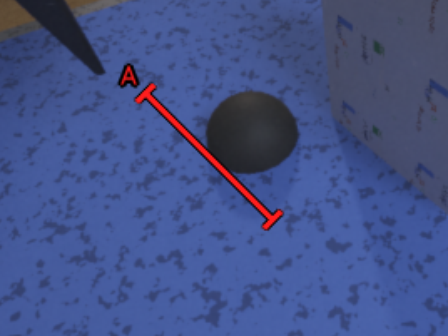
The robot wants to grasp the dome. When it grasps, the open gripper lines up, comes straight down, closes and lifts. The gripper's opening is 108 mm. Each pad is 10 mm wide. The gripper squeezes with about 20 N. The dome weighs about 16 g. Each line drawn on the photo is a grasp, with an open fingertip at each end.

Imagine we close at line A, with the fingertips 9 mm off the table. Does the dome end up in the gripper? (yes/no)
no
